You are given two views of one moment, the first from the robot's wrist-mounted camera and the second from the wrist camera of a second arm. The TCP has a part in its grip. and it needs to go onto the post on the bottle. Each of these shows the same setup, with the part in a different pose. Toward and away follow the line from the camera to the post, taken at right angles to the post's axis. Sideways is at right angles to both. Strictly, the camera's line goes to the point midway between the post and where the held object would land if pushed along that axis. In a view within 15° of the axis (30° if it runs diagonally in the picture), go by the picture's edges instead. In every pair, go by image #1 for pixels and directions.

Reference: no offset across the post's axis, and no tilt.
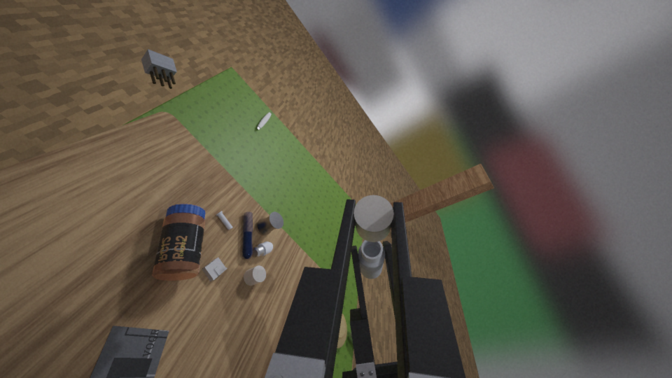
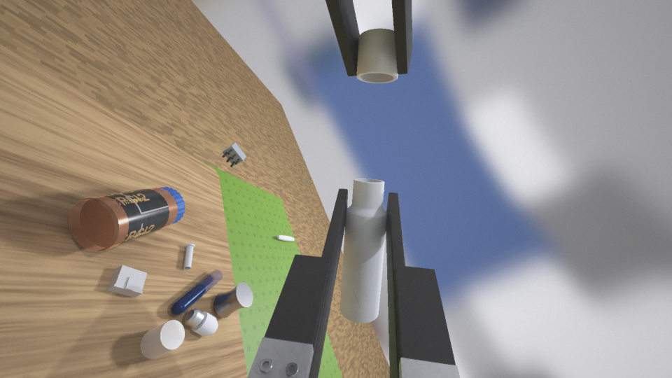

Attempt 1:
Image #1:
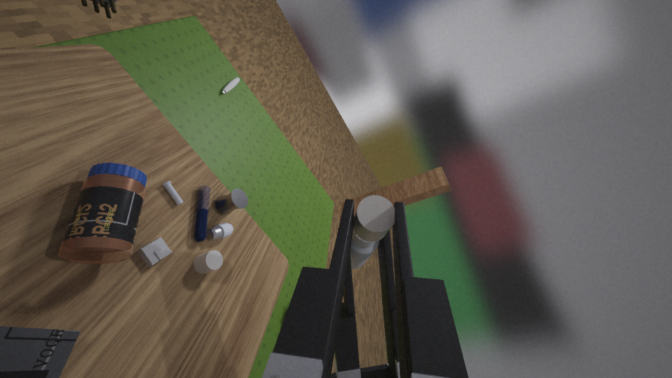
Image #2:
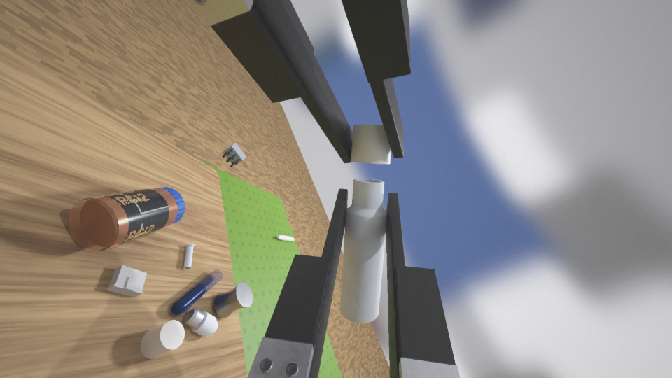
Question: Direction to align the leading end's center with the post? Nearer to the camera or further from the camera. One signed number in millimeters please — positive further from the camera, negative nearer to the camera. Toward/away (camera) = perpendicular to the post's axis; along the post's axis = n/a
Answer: 0

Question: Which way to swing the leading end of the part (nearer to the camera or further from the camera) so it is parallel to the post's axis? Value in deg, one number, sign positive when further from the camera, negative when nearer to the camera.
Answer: 0

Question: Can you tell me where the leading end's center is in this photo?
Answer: [370, 224]
